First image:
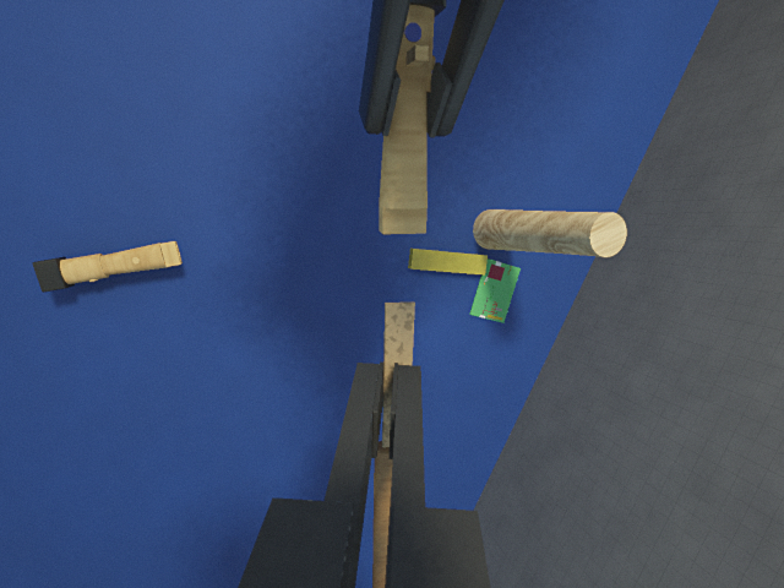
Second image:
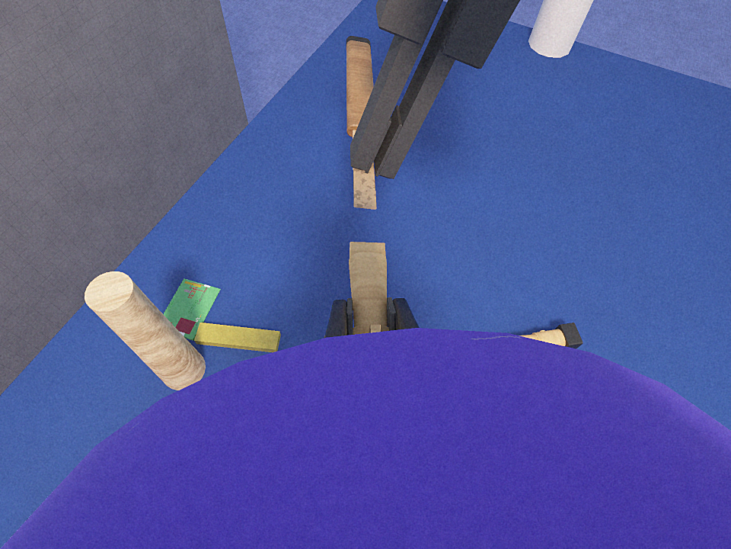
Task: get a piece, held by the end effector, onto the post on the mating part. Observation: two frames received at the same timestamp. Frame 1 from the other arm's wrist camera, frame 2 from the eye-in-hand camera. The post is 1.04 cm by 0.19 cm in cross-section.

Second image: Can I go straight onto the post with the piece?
Not yet. Twist the piece 5 deg clockwise, as seen from its back end. Then slide it straight on.

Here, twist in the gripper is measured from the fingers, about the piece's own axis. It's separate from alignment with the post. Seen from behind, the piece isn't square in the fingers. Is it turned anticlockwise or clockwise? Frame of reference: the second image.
clockwise
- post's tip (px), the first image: (400, 303)
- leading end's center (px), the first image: (402, 232)
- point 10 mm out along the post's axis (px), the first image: (400, 275)
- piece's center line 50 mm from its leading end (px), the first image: (407, 58)
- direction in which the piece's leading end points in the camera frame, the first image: [-0.02, 0.95, 0.32]
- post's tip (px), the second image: (365, 206)
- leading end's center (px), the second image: (367, 246)
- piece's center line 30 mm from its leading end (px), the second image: (369, 305)
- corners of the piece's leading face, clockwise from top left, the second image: (350, 241), (384, 242), (383, 252), (349, 250)
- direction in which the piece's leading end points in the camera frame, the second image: [-0.04, -0.78, 0.62]
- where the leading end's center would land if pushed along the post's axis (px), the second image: (365, 207)
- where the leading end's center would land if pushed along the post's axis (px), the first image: (400, 303)
